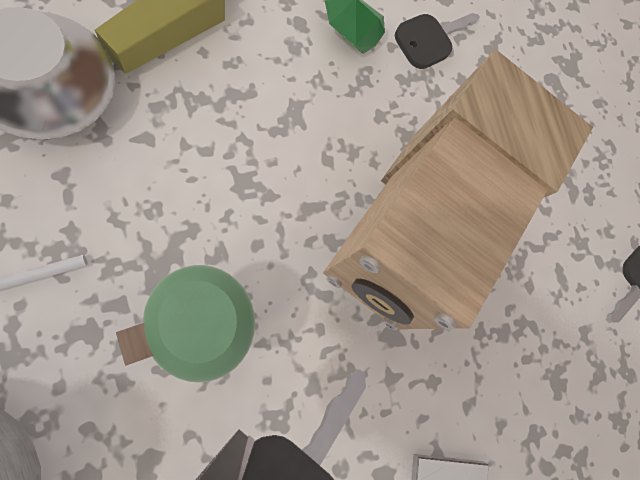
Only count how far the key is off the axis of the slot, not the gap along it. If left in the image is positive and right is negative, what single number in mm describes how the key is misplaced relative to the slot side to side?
-6.3 mm

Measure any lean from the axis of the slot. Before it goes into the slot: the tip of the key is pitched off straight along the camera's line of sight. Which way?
Away from the lens

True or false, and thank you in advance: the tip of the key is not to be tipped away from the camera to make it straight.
True

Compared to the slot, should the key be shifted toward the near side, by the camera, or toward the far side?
Toward the far side, 29.0 mm.

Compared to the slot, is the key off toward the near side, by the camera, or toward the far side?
Toward the near side, 29.0 mm.
